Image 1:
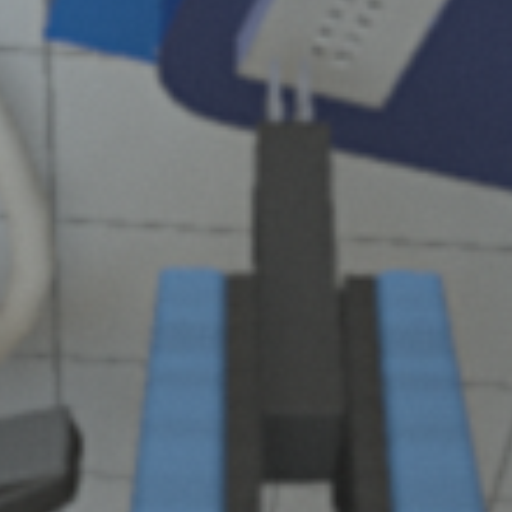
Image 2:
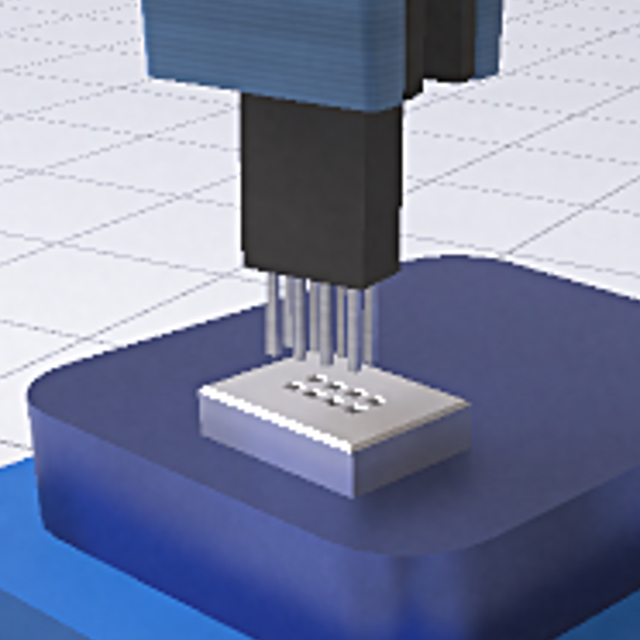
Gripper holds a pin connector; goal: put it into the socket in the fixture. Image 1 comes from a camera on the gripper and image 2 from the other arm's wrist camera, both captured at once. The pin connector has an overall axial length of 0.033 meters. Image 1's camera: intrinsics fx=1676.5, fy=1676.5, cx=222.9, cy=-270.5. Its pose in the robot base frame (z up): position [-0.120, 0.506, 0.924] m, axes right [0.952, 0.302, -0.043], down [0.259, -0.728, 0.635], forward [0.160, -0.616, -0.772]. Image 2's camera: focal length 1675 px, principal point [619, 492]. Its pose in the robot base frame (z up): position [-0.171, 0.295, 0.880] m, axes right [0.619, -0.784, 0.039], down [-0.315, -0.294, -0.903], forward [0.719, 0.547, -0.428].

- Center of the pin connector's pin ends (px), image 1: [287, 88]
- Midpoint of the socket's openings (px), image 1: [345, 29]
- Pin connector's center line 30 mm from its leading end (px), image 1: [297, 416]
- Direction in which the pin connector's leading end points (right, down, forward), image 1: [0.00, -0.65, 0.76]
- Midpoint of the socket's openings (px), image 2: [334, 393]
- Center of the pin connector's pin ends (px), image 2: [321, 358]
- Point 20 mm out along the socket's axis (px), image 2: [326, 168]
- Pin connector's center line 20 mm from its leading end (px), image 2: [321, 116]
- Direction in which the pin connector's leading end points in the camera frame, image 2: [-0.07, 0.91, 0.40]
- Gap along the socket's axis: 5.4 mm
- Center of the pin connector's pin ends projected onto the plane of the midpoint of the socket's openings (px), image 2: [324, 417]
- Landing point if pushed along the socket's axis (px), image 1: [288, 41]
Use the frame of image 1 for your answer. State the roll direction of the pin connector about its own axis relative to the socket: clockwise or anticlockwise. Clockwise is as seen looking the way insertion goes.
Anticlockwise
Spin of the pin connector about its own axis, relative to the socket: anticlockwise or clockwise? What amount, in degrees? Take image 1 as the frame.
Anticlockwise, 16 degrees
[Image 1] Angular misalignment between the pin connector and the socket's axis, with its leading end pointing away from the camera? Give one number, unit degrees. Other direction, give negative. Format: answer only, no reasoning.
-1
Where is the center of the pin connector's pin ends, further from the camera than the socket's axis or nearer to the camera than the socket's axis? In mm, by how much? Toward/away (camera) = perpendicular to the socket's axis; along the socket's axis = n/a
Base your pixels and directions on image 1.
Further, 1.7 mm
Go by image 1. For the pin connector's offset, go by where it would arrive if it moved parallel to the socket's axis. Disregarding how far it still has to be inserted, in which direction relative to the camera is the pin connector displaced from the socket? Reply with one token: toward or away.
away
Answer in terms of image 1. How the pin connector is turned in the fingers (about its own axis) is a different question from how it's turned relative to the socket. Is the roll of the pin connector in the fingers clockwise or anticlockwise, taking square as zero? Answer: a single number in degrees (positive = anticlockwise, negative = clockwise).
0
